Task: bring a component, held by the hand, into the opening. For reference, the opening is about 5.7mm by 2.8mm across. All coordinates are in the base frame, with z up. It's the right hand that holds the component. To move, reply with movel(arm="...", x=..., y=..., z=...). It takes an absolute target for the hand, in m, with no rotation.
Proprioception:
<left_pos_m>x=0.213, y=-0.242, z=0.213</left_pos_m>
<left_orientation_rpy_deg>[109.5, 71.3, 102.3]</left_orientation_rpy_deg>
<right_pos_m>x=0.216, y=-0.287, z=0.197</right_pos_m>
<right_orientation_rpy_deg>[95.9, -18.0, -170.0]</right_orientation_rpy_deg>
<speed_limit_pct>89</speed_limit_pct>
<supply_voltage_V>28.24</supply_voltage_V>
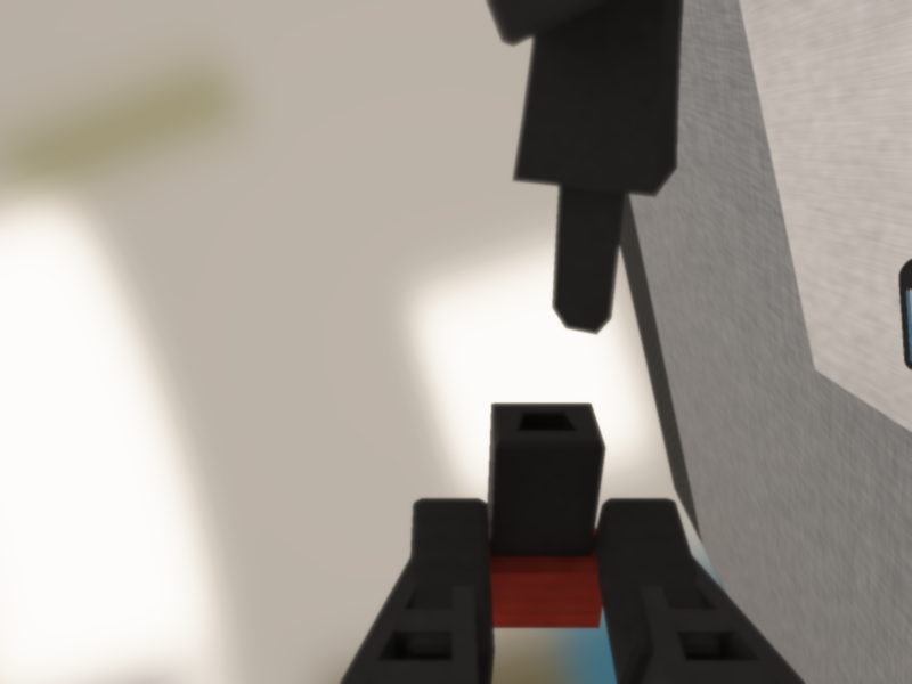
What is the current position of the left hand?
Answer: x=0.213, y=-0.242, z=0.213
